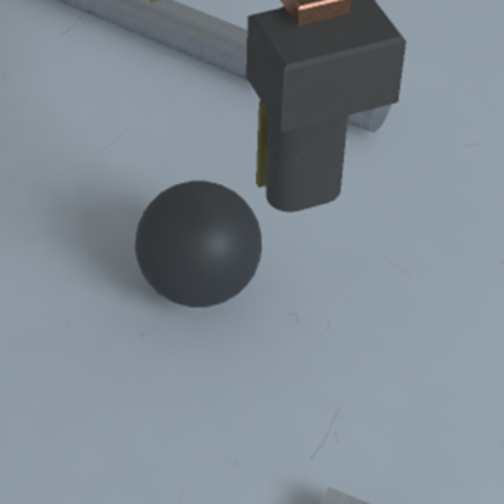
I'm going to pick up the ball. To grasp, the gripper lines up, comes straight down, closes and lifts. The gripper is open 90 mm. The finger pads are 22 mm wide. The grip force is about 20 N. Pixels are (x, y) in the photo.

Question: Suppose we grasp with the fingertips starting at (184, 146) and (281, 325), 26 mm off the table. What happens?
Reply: It's held firmly, and lifts cleanly.
